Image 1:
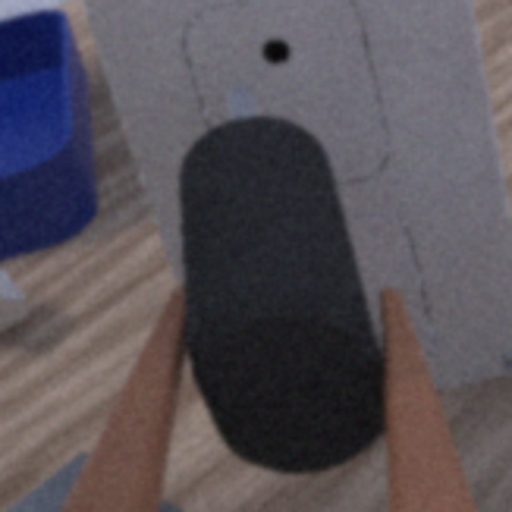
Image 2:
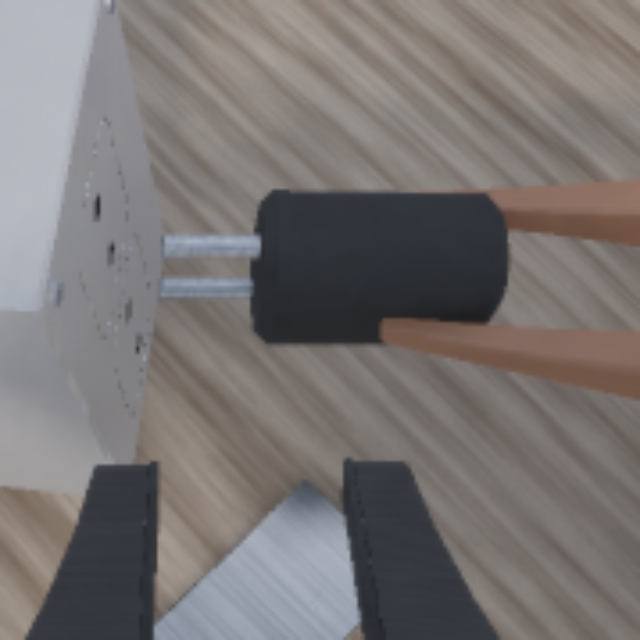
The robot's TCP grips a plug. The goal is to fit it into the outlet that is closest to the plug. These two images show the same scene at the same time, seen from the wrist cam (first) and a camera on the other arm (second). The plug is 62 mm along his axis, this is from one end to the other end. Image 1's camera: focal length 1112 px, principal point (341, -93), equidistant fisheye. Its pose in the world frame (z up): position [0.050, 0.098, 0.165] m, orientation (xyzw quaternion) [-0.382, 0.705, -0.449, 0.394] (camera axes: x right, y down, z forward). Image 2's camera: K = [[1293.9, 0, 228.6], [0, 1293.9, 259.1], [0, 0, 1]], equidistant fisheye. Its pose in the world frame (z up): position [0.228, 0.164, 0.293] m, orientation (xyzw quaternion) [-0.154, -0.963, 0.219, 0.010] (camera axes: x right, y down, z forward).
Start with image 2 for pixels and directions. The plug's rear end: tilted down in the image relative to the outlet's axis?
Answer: no
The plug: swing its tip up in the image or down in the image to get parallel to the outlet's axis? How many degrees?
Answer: 4° up
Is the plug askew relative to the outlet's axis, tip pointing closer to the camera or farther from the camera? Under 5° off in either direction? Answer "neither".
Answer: closer
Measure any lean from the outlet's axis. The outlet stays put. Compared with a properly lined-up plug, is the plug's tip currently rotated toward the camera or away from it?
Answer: The tip is rotated 9° toward the camera.
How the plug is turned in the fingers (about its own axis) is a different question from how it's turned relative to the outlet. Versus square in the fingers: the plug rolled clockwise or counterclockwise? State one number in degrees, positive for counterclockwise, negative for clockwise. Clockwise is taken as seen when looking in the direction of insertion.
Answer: 12
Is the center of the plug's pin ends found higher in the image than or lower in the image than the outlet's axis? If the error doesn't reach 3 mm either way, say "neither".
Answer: lower
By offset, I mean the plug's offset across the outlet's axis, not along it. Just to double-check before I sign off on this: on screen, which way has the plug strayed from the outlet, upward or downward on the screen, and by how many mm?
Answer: Downward, 6 mm
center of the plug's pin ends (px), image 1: (254, 139)
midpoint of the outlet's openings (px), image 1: (288, 97)
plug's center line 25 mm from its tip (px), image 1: (268, 227)
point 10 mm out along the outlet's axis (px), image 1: (285, 123)
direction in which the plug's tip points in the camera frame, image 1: [-0.15, -0.37, 0.92]
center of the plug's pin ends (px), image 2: (159, 267)
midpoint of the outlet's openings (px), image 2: (104, 231)
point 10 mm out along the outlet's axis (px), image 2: (156, 236)
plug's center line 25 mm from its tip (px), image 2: (294, 269)
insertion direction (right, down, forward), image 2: [-0.99, -0.08, 0.09]
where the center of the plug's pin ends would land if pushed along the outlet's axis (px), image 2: (100, 263)
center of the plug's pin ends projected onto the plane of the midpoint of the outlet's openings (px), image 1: (258, 109)
